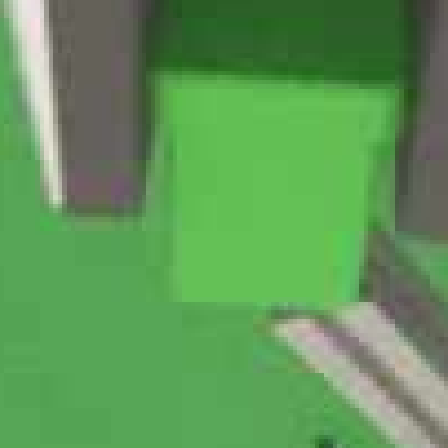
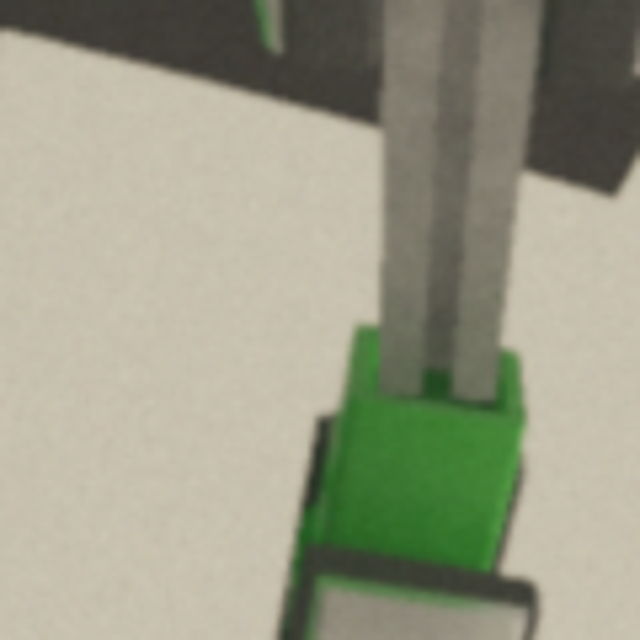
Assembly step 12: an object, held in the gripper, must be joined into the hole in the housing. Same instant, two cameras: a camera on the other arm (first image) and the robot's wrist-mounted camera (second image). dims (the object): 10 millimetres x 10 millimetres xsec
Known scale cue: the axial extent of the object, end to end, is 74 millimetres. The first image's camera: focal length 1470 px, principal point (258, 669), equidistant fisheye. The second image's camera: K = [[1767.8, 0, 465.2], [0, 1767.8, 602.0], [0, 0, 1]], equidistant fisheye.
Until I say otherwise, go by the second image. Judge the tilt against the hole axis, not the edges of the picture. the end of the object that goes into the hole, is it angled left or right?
right
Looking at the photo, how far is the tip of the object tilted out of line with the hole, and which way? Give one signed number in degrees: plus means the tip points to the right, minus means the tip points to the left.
5°
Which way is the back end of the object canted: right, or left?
It's canted left.
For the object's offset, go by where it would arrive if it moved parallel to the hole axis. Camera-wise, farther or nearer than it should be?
Nearer
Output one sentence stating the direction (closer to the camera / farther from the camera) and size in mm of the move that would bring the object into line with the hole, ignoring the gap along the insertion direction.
Move it 4.9 mm farther from the camera.
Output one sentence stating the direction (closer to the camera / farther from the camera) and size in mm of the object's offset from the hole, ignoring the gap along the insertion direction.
The object is 4.9 mm closer to the camera.
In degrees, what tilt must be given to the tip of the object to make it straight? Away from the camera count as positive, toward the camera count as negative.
-32°
